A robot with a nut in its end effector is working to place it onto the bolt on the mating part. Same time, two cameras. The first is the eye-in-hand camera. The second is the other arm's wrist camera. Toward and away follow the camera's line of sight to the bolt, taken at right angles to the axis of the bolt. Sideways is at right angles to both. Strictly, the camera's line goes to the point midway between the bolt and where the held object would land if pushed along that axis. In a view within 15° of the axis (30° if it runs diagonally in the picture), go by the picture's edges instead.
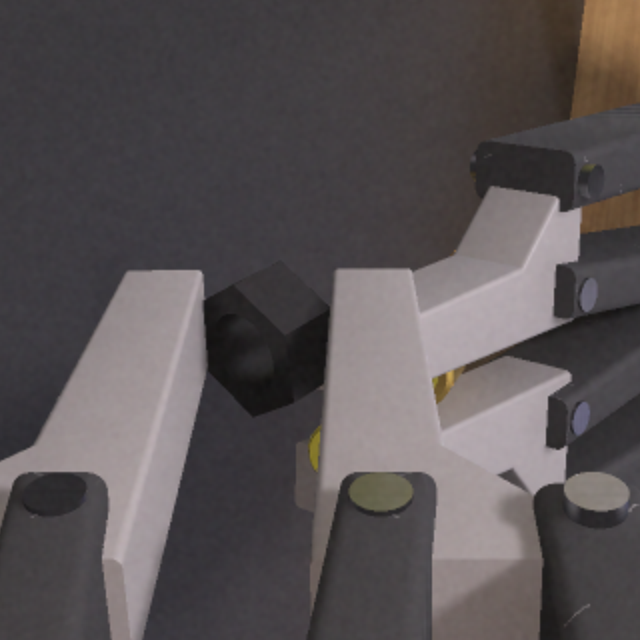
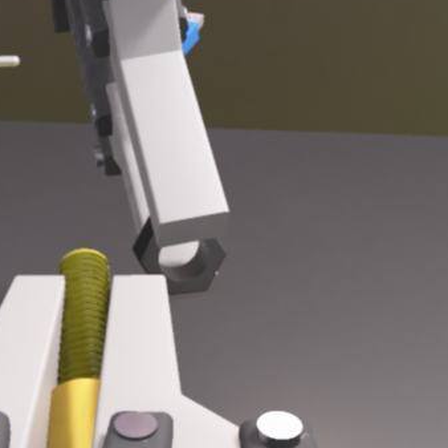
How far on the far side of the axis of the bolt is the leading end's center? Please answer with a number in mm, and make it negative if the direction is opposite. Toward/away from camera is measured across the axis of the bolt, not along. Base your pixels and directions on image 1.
-10.1
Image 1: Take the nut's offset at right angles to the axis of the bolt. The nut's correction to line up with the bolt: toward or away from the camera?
Away
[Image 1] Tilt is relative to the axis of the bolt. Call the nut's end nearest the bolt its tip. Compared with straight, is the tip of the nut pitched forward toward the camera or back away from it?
The tip is pitched forward toward the camera.
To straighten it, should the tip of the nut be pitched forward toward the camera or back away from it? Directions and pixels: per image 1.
The tip should be pitched back away from the camera.
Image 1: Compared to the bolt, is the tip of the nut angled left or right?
Right.
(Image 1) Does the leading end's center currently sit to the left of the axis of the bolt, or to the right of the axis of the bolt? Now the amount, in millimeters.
Left, 13.1 mm
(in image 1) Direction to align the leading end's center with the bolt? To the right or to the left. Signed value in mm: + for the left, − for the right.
-13.1
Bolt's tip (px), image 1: (341, 456)
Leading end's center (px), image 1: (291, 325)
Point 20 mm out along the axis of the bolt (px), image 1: (270, 547)
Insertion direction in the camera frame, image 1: [0.33, -0.25, 0.91]
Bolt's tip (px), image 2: (84, 266)
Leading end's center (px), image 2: (184, 258)
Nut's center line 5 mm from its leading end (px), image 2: (176, 247)
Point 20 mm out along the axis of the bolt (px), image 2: (82, 183)
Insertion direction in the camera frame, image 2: [0.04, 0.67, -0.74]
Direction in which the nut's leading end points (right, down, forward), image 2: [0.17, 0.30, -0.94]
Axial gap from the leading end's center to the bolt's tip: 4.2 mm
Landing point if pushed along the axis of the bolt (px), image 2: (186, 276)
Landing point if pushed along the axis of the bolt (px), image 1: (306, 311)
